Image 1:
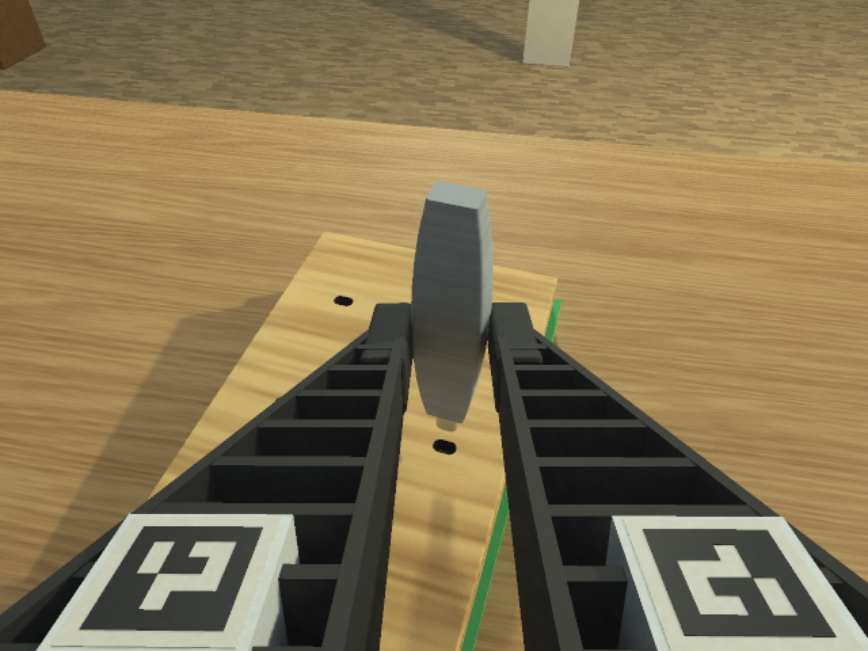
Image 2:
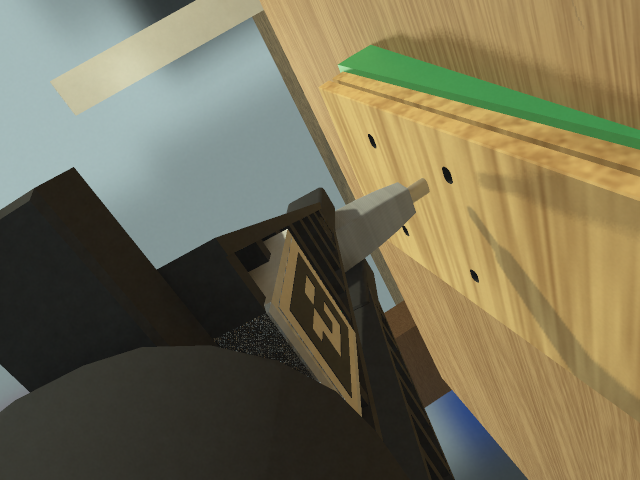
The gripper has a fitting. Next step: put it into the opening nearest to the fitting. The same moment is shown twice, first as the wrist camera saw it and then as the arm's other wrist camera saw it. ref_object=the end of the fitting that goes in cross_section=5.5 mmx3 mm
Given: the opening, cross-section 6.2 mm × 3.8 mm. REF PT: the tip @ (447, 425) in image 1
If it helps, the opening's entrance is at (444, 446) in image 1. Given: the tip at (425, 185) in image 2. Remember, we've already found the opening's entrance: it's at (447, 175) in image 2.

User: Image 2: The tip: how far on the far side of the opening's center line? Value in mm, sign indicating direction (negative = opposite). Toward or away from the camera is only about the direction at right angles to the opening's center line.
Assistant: 1.7
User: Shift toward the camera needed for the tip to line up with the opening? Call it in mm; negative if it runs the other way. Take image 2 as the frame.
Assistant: 1.7
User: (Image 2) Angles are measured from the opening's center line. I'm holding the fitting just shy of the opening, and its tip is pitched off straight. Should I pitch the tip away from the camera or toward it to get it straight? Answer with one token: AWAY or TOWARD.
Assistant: AWAY
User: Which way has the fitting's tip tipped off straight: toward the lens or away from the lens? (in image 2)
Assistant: Toward the lens, by 2.1°.
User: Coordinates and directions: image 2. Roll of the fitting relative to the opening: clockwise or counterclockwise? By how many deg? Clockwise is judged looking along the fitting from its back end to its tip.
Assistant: Clockwise, 0.1 degrees
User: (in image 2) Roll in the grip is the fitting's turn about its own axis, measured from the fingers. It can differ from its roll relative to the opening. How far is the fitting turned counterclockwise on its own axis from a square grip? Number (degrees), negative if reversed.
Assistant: -16.9
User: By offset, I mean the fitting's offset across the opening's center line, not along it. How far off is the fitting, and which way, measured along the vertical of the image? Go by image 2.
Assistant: 1.4 mm toward the top
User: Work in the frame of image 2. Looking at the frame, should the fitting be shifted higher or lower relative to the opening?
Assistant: Lower
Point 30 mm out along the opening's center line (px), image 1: (443, 376)
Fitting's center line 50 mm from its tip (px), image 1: (453, 273)
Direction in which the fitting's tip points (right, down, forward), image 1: [-0.01, 0.70, 0.72]
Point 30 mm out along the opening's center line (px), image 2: (367, 233)
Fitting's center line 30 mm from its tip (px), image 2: (341, 240)
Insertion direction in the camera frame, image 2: [0.80, -0.57, 0.17]
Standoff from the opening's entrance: 6.5 mm
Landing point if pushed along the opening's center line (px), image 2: (442, 173)
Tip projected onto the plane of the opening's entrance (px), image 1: (447, 439)
